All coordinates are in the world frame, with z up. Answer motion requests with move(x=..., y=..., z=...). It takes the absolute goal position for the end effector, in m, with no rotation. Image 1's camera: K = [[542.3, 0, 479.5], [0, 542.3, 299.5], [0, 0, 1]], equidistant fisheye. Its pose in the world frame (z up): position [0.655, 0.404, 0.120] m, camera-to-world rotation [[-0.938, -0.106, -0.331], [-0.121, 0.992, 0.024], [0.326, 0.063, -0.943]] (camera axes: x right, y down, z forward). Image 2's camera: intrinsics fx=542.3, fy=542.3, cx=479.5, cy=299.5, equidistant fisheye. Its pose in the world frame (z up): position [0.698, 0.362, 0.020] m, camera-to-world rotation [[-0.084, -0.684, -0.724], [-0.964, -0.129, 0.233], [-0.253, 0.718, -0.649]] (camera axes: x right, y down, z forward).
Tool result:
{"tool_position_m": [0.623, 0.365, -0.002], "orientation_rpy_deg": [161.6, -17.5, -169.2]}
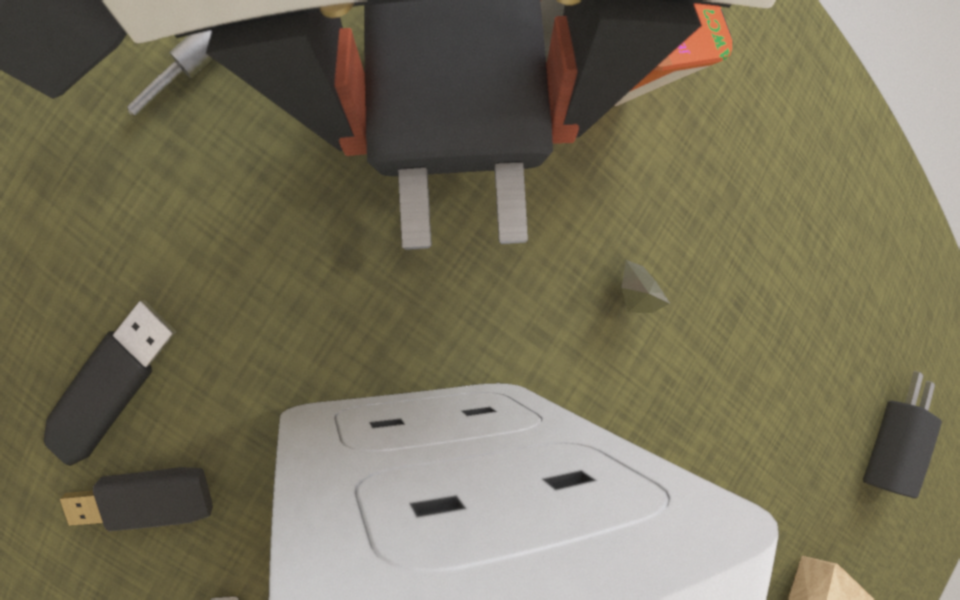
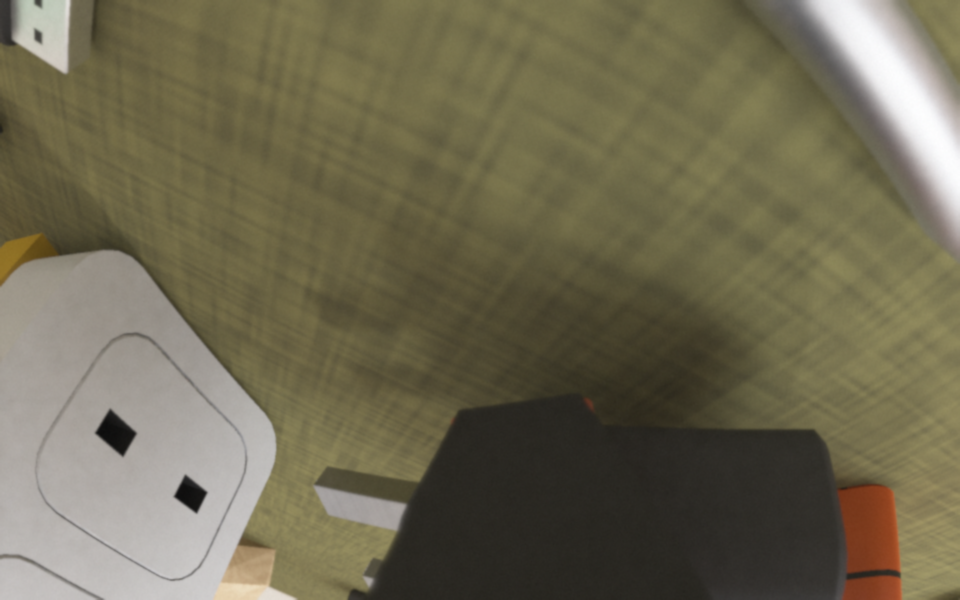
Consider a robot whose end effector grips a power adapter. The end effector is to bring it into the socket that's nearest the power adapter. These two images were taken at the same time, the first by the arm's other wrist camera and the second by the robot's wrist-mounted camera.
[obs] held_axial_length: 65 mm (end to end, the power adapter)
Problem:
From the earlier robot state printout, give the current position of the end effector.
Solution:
[0.623, 0.365, -0.002]
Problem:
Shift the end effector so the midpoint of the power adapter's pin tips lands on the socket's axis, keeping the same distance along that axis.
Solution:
move(x=0.633, y=0.367, z=-0.001)
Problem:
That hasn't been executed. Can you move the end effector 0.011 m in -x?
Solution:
move(x=0.612, y=0.365, z=-0.002)
